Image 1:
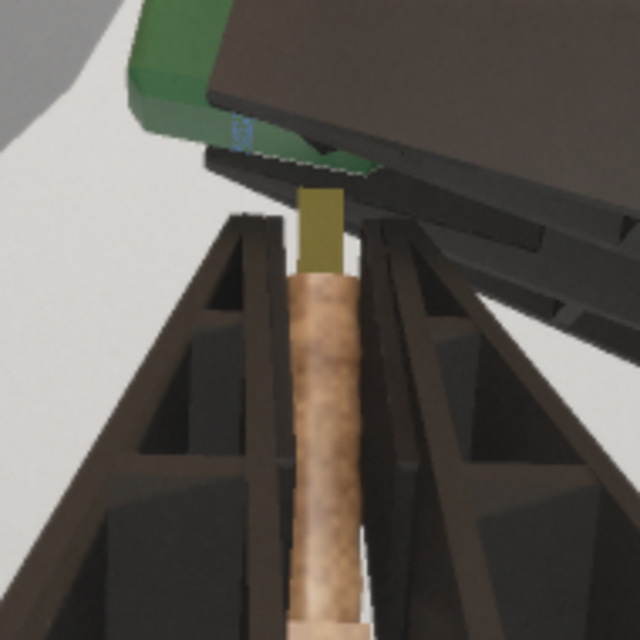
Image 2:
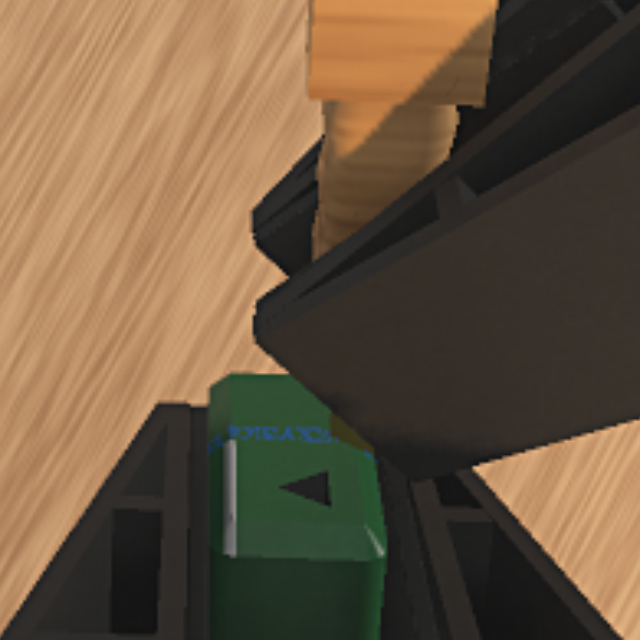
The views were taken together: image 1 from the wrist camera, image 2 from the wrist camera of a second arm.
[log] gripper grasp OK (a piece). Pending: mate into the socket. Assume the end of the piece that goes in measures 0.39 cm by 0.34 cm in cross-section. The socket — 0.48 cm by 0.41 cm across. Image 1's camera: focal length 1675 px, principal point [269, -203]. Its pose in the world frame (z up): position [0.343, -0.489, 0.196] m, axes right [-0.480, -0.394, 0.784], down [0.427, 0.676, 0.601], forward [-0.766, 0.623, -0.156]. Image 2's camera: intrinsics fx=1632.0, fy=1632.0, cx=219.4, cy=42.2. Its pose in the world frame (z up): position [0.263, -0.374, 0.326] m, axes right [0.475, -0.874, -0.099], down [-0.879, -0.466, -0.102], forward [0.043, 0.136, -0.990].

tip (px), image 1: [319, 191]
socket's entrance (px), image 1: [324, 145]
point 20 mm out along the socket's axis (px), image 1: [282, 379]
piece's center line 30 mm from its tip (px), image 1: [317, 583]
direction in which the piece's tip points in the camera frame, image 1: [0.02, -0.88, 0.47]
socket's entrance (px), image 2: [311, 488]
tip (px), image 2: [357, 437]
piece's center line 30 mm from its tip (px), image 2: [388, 111]
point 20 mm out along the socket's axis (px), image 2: [329, 262]
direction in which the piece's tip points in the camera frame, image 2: [-0.03, 0.86, 0.51]
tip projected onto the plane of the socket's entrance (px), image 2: [352, 491]
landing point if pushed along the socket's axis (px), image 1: [329, 135]
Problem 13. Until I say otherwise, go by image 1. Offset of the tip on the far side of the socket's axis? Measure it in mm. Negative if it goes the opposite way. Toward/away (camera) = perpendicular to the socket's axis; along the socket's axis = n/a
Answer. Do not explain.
-3
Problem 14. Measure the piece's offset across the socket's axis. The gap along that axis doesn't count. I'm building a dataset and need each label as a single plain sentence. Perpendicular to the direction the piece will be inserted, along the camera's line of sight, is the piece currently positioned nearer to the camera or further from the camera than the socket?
It is positioned nearer to the camera.
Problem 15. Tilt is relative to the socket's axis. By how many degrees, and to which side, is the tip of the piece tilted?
9.7° to the left
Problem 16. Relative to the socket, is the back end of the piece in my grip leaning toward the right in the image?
Yes
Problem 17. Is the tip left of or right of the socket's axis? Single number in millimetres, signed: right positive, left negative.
0
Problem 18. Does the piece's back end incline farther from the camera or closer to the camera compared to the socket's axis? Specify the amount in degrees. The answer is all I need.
farther, 1.1°
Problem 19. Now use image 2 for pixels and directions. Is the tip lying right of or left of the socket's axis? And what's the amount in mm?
right, 3 mm
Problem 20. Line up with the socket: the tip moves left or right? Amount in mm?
left, 3 mm
